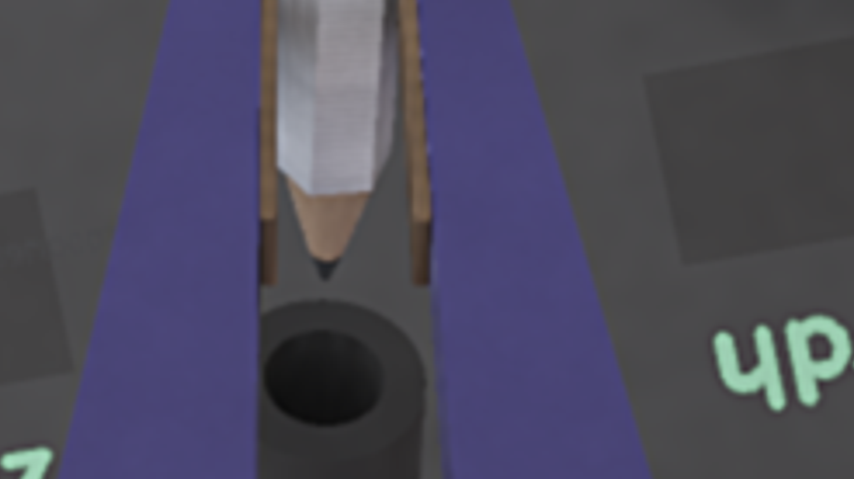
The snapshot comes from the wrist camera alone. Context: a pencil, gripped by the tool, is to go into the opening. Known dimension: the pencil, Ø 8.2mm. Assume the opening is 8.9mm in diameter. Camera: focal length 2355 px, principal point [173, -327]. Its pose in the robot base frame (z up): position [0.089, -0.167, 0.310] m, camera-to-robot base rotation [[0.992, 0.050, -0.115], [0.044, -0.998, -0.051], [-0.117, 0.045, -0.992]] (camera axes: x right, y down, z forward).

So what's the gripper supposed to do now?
It's lined up and straight, so guide it straight in.

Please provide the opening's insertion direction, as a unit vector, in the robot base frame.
[0.00, -0.86, -0.50]

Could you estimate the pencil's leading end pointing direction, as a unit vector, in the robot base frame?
[-0.02, -0.86, -0.50]

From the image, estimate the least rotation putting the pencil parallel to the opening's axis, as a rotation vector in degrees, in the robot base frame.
[0, -1, 1]

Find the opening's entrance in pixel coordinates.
[323, 377]

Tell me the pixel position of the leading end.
[325, 276]

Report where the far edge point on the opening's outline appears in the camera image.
[324, 330]

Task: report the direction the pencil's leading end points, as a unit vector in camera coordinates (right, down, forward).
[0.00, 0.84, 0.54]

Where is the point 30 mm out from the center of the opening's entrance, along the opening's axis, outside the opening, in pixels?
[330, 71]

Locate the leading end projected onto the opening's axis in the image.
[325, 276]

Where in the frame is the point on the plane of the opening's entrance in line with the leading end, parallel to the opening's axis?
[322, 377]
